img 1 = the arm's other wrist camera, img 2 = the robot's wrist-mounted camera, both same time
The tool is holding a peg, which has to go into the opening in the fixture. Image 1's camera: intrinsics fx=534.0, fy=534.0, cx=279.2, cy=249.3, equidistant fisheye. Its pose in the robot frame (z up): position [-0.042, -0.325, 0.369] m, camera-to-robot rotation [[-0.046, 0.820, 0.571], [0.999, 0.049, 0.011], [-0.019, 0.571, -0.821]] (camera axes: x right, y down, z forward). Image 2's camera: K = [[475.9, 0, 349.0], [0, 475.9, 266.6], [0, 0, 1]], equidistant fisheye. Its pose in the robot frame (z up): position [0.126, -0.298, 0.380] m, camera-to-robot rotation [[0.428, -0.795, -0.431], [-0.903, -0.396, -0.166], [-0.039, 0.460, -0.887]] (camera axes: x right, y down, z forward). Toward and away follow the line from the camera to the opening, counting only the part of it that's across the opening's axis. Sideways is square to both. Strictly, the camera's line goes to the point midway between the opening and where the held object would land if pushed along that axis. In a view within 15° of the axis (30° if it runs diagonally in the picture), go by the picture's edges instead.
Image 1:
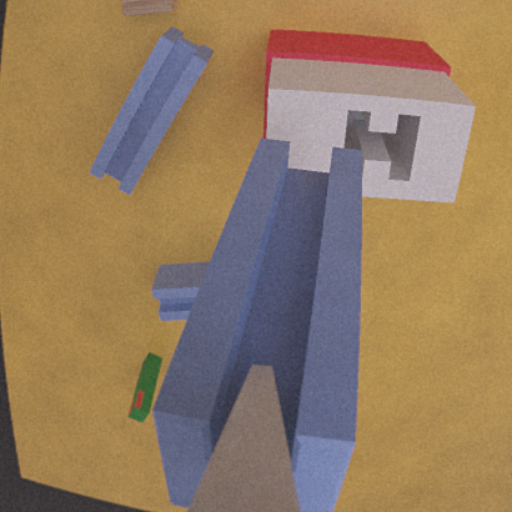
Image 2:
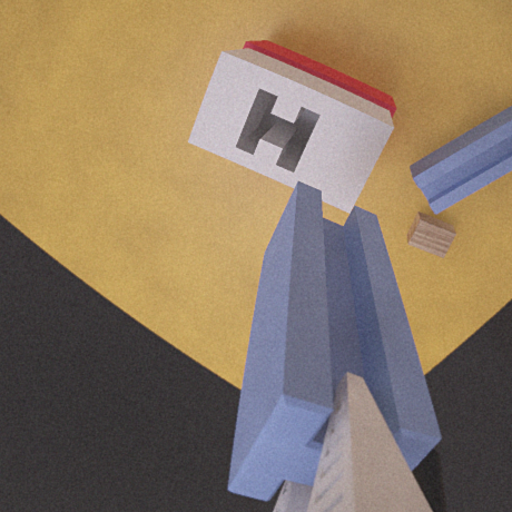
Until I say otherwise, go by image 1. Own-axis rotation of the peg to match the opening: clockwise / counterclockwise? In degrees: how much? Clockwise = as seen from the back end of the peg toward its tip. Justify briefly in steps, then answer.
Across its tip, its midline runs from (261, 181) to (352, 192)
Matched to the opening, that would run from (261, 182) to (352, 192)
So it's rolled about 1° clockwise
=> Counterclockwise, 1 deg

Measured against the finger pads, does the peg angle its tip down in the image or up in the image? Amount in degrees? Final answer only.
Up, 4 deg

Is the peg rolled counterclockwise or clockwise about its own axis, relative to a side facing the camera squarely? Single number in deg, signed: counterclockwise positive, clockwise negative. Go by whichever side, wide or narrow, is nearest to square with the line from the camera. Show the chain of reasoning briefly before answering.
Across its tip, its midline runs from (261, 181) to (352, 192)
Square to the camera, that would run from (262, 178) to (351, 195)
So it's rolled about 4° counterclockwise
=> +4

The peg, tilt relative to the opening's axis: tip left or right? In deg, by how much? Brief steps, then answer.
Tip at (306, 187)
50 mm back along its center line: (290, 271)
If it were straight, that would be at (311, 271)
The difference has a component of 20.0 px left
At about 3.54 px/mm, that's 20.0 / 3.54 = 5.6 mm
Its back end leans asin(5.6 / 50) = 6° that way, so its tip points right
=> Right, 6 deg

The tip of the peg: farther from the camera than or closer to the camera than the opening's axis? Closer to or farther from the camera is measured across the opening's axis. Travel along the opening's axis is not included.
Closer

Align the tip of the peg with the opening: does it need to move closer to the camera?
No

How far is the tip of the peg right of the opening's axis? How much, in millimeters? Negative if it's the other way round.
-33.4

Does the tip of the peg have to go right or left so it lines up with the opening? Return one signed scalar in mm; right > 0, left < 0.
+33.4
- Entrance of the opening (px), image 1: (380, 146)
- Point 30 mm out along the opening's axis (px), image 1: (389, 173)
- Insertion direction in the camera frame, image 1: [0.02, -0.57, 0.82]
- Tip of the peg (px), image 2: (319, 232)
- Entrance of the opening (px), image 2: (276, 131)
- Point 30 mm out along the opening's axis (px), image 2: (265, 143)
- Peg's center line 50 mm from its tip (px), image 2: (321, 299)
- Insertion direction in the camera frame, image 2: [0.04, -0.46, 0.89]
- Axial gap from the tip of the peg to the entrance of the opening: 72.1 mm
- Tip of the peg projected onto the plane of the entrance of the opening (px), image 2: (332, 181)
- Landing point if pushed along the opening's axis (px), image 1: (303, 116)
